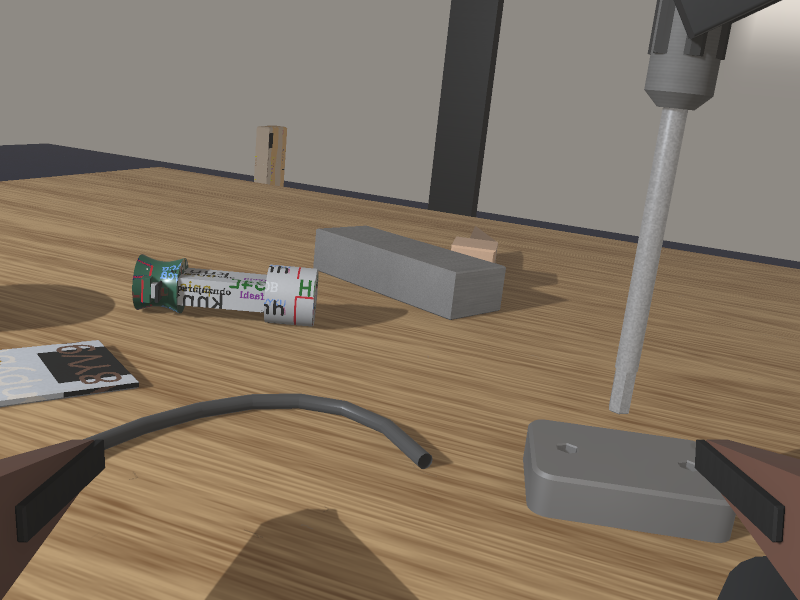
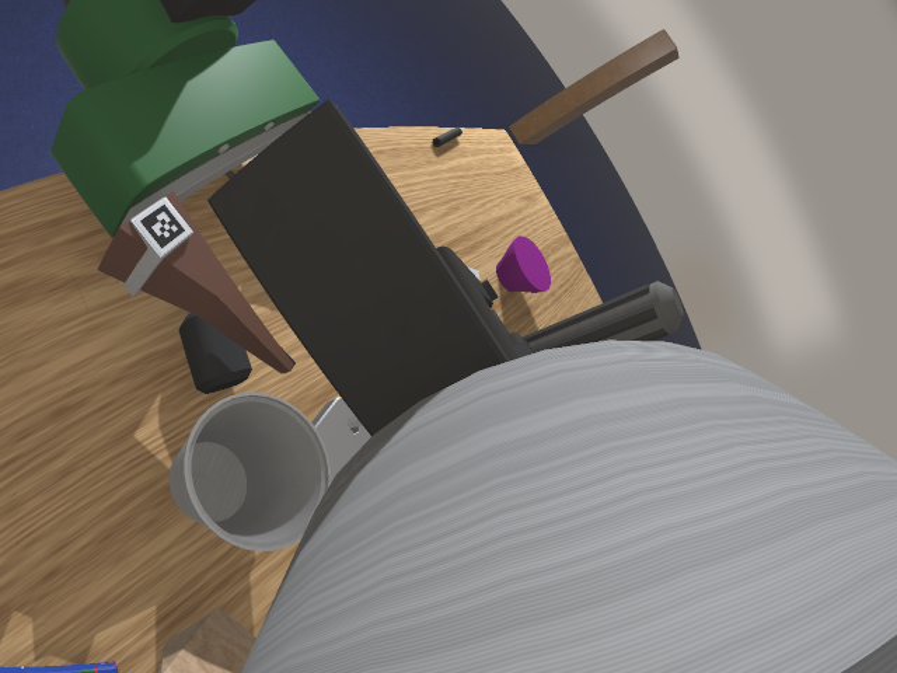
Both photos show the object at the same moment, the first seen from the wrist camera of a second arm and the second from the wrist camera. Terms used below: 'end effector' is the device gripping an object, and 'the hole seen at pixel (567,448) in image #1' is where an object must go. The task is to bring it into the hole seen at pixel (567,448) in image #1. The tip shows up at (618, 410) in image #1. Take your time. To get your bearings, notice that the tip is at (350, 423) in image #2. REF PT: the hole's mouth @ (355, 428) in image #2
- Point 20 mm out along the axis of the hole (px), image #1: (581, 369)
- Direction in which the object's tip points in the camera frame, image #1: [-0.10, 0.96, 0.26]
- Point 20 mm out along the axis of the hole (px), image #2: (379, 420)
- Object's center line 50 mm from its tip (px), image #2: (426, 397)
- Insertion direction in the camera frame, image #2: [-0.70, 0.33, 0.63]
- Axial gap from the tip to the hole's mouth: 14.3 mm
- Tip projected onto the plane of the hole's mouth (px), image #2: (334, 428)
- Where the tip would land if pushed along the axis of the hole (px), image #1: (607, 468)
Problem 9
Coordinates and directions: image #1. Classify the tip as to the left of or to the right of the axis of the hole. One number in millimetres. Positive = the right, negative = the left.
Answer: 9.7
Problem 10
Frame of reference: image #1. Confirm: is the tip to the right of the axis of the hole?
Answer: Yes
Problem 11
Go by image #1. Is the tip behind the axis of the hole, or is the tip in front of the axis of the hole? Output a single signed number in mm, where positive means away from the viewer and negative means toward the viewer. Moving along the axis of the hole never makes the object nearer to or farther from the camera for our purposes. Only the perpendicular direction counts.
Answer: -6.6
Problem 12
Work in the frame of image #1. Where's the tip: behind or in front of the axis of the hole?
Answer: In front
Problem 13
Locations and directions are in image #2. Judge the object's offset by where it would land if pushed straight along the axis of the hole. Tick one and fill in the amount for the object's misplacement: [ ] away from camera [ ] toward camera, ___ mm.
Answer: Toward camera, 11.4 mm
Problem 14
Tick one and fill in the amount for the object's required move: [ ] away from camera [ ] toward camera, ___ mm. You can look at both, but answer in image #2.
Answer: Away from camera, 11.4 mm
